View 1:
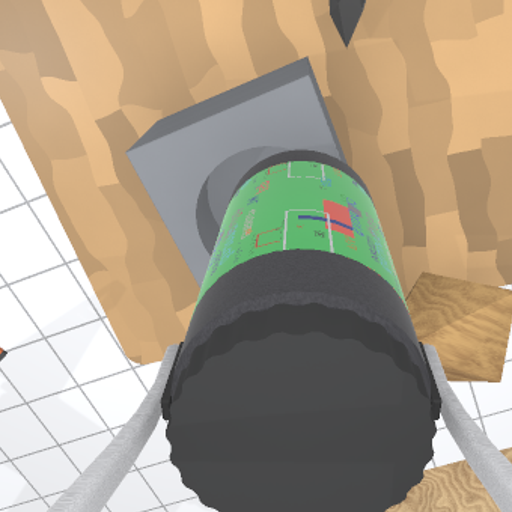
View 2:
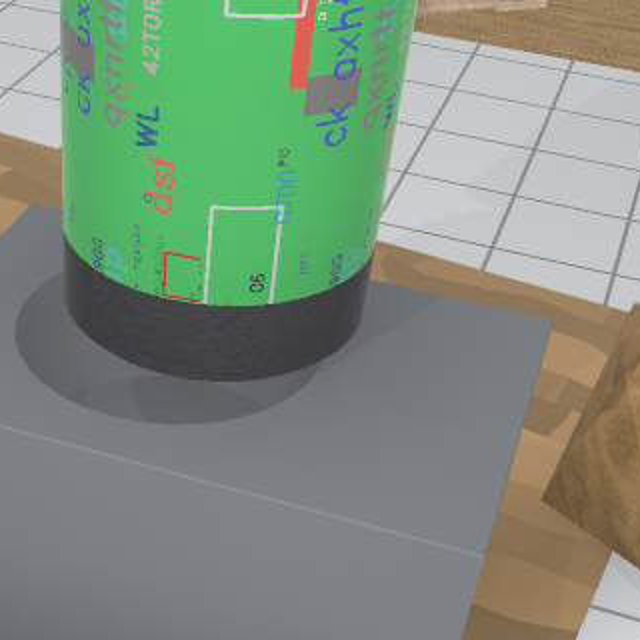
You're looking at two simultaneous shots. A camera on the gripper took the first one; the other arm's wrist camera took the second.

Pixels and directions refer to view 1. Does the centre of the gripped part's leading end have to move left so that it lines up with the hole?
Yes
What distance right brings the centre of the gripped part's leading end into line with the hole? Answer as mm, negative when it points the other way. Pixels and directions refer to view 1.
-13.6
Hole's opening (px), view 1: (270,220)
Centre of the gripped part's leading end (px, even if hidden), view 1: (301,221)
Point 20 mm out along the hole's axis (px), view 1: (268,238)
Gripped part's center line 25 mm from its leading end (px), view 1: (301,244)
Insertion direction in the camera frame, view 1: [0.00, -0.47, 0.88]
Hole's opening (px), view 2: (170,330)
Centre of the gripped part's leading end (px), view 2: (213,300)
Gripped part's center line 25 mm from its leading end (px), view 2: (221,194)
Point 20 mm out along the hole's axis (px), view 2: (175,245)
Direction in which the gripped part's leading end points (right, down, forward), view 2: [-0.03, 0.72, 0.70]
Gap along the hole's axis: 1.5 mm
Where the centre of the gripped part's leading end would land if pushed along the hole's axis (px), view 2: (212,306)
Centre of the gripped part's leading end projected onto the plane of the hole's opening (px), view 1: (301,220)
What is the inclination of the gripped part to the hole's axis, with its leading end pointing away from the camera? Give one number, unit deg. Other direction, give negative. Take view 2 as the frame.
0
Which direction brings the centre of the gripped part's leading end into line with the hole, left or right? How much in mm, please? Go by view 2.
8.7 mm left
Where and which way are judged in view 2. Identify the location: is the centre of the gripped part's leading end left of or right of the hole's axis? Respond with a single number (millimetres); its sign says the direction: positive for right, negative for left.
+8.7
